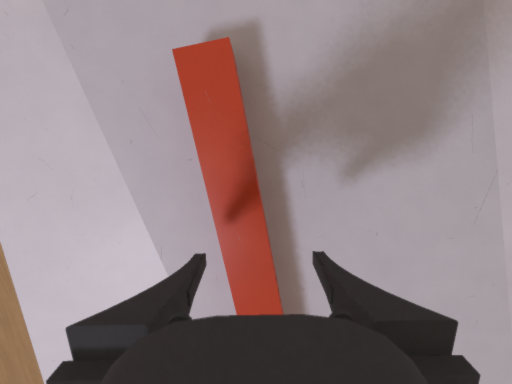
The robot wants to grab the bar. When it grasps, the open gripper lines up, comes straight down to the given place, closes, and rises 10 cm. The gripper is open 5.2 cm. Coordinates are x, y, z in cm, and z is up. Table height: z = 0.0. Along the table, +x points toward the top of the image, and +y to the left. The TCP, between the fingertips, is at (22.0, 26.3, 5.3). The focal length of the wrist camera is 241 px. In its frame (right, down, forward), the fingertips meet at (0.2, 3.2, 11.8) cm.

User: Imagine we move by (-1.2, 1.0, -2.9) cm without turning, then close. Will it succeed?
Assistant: Yes.

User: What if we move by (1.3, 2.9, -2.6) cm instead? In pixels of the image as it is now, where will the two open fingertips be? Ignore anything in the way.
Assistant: (164, 216) and (253, 215)

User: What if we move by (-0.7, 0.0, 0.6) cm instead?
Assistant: (203, 278) and (313, 276)

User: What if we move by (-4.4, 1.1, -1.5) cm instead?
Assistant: (195, 314) and (283, 312)

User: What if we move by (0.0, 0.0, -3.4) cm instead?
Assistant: (217, 231) and (300, 229)
